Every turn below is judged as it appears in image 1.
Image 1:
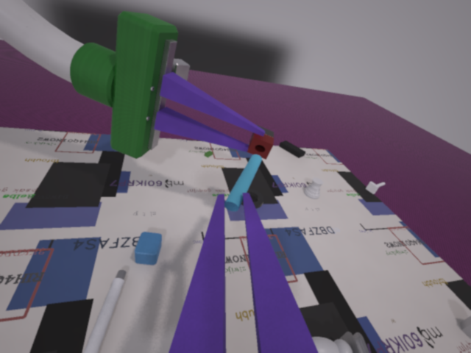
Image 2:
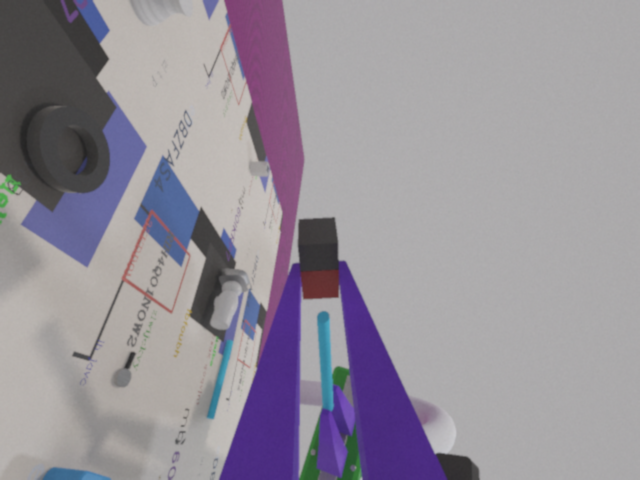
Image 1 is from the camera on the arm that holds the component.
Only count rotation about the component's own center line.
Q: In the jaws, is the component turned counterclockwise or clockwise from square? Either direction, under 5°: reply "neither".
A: clockwise
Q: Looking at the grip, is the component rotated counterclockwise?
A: no
